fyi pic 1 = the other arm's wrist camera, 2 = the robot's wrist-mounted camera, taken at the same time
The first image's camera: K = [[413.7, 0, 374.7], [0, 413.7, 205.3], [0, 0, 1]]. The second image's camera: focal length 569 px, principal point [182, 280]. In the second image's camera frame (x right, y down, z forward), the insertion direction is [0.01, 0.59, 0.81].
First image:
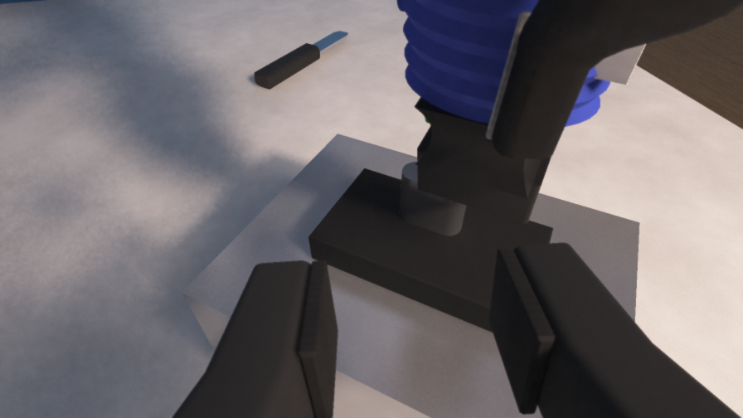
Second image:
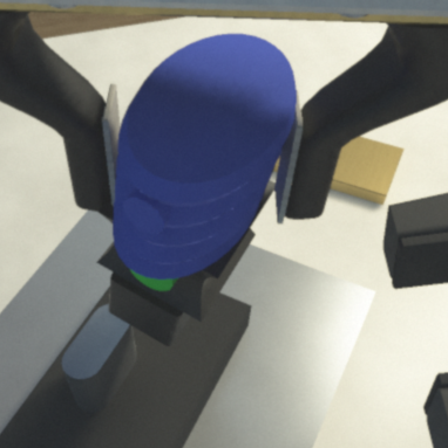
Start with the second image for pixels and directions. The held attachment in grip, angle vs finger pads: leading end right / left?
left

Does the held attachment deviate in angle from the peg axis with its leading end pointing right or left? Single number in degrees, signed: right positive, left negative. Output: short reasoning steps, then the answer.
Leading end at [170, 282]
50 mm back along its center line: [205, 141]
If it were straight, that would be at [162, 119]
The difference has a component of 37.1 px right
At about 5.57 px/mm, that's 37.1 / 5.57 = 6.7 mm
Its top leans asin(6.7 / 50) = 8° that way, so its leading end points left
=> -8

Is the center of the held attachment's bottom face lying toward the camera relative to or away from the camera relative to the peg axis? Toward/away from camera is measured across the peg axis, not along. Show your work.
The second image: leading end at [170, 282], peg at [97, 339]
The first image: leading end at [479, 183], peg at [435, 176]
Let g be the gap along the axis, d the offset away from the second image's camera, and s the offset to the right in the second image
s ≈ 20.7 mm
In the second image it looks 9.0 mm out along the axis: 0.52 g + 0.84 d - 0.11 s = 9.0
In the first image it looks -0.4 mm out along the axis: 0.77 g + 0.24 d - 0.59 s = -0.4
Solving: g = 13.8 mm, d = 4.9 mm
=> away

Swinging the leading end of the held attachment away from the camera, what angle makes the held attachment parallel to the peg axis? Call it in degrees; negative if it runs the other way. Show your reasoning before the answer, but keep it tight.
Leading end at [170, 282]
50 mm back along its center line: [205, 141]
If it were straight, that would be at [162, 119]
The difference has a component of 23.3 px toward the camera
At about 3.71 px/mm, that's 23.3 / 3.71 = 6.3 mm
Its top leans asin(6.3 / 50) = 7° that way, so its leading end points away from the camera
=> -7

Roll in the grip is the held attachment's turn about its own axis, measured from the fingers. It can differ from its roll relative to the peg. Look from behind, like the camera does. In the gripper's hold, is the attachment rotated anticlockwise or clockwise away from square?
It's rotated clockwise by 27 degrees.

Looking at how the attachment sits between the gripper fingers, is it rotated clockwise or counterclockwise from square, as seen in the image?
Clockwise
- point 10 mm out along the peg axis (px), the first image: [439, 153]
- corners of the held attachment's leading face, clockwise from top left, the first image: [439, 148], [543, 178], [526, 225], [416, 189]
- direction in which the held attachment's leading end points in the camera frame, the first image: [0.09, 0.60, 0.80]
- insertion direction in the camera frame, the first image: [0.00, 0.72, 0.70]
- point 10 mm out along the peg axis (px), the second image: [91, 319]
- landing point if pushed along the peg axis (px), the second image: [172, 312]
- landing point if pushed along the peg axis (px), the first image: [471, 217]
